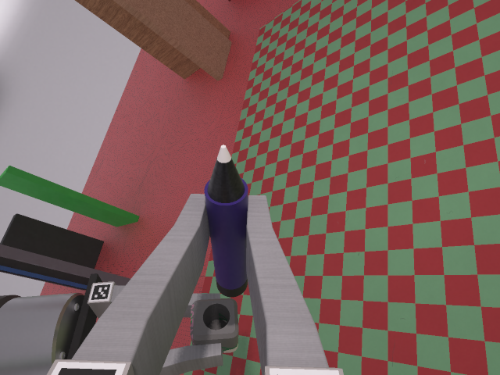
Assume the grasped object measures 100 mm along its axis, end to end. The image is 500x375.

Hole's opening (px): [216, 316]
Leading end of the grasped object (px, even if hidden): [232, 283]
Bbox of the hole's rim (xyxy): [203, 303, 229, 329]
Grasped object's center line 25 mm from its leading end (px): [230, 259]
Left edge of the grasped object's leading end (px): [218, 284]
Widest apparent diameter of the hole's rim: 27 px
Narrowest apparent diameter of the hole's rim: 26 px
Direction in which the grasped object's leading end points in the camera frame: [-0.01, 0.70, 0.72]
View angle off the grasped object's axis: 28°
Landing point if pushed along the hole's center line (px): [232, 327]

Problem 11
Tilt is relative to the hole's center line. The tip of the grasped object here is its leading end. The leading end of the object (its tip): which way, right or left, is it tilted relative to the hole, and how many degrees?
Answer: Right, 2°

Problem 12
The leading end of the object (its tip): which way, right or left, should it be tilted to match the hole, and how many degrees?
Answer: Left, 2°

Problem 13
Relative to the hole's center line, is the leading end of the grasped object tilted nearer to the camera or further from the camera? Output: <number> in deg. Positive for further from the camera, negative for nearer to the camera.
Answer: 1

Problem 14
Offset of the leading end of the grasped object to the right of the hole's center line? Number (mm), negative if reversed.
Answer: 10.7

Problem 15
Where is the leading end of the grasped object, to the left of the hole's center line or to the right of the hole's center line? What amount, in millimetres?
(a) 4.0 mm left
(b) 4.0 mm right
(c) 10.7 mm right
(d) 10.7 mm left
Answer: c

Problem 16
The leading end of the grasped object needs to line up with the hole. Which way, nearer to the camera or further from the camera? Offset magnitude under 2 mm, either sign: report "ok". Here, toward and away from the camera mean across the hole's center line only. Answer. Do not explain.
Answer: Further
